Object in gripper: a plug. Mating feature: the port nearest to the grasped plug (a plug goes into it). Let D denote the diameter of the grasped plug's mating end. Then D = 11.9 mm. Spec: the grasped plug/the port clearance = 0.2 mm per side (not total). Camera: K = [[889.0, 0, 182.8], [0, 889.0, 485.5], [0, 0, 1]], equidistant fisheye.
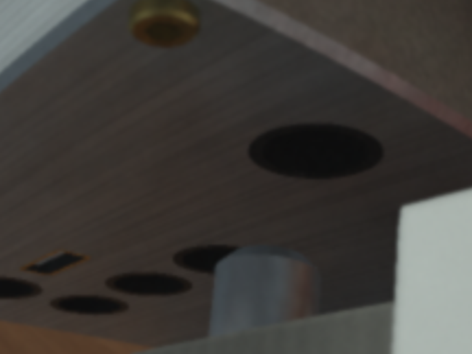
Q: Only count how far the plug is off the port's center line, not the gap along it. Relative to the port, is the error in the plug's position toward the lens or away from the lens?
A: Away from the lens
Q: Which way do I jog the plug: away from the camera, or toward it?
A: toward
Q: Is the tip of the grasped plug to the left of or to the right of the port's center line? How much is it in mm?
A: 5.2 mm left
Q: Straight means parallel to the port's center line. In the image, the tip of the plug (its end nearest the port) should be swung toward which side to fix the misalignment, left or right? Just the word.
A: left
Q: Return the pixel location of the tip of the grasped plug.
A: (269, 258)
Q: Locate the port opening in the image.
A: (315, 152)
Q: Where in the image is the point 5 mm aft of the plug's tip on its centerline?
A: (266, 300)
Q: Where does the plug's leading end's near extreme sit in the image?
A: (269, 245)
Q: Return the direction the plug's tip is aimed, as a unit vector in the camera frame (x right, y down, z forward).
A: [0.11, -0.99, 0.09]
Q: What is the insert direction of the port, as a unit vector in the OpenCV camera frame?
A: [0.03, -1.00, 0.05]
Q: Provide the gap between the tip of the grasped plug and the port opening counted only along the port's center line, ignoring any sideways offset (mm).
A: 11.6
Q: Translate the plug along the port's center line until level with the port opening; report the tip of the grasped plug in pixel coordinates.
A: (270, 164)
